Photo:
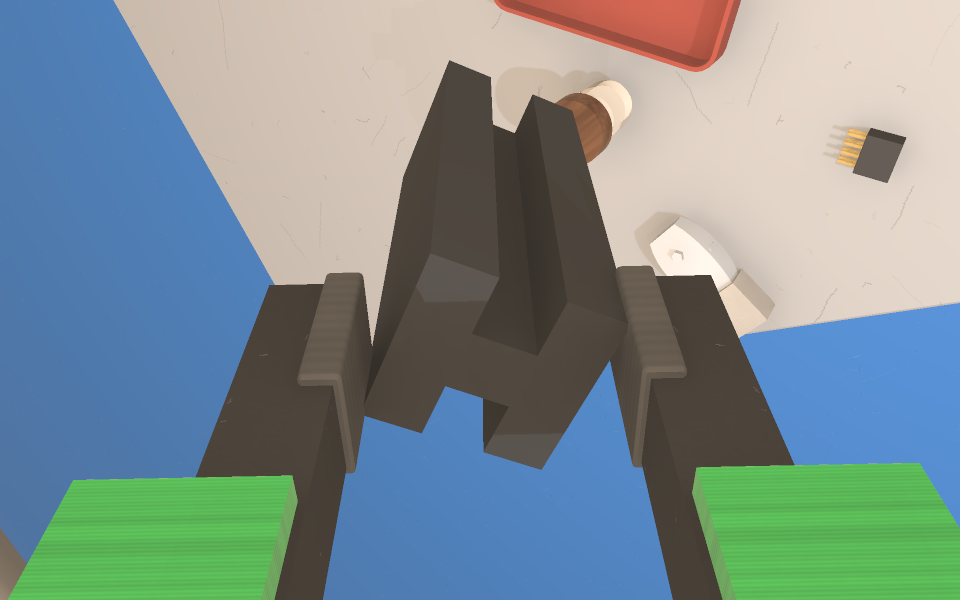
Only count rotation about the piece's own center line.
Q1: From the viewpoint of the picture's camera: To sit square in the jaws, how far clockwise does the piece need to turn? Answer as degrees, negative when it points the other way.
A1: -24.0
